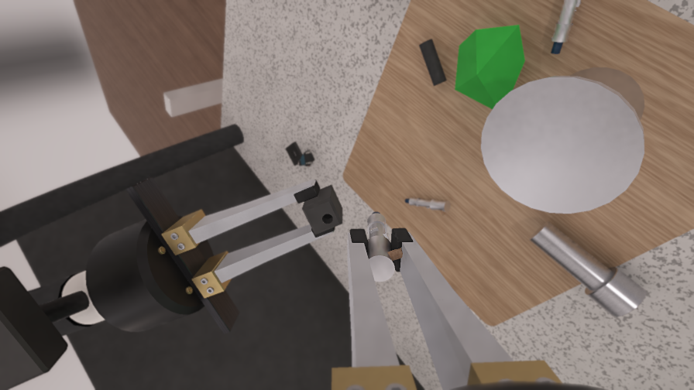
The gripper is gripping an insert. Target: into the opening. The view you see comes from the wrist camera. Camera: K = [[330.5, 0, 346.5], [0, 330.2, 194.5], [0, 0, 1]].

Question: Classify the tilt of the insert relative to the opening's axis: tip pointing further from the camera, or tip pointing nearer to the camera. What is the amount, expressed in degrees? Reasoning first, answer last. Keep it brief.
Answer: If it were straight, the insert would be seen about 23° from end-on
It's seen about 23° from end-on
Its tail end leans 23 - 23 = 0°
Answer: 0 degrees

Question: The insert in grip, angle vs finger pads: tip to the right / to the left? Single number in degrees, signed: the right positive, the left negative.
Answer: 7
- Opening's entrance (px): (327, 218)
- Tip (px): (376, 215)
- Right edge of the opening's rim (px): (332, 218)
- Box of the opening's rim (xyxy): [322, 214, 332, 223]
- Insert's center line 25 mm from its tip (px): (377, 234)
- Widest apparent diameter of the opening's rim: 11 px
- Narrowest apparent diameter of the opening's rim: 10 px
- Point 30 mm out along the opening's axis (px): (325, 241)
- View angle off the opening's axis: 23 degrees
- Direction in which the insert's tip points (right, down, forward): [0.06, -0.33, 0.94]
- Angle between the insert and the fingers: 7 degrees
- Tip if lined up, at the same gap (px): (327, 221)
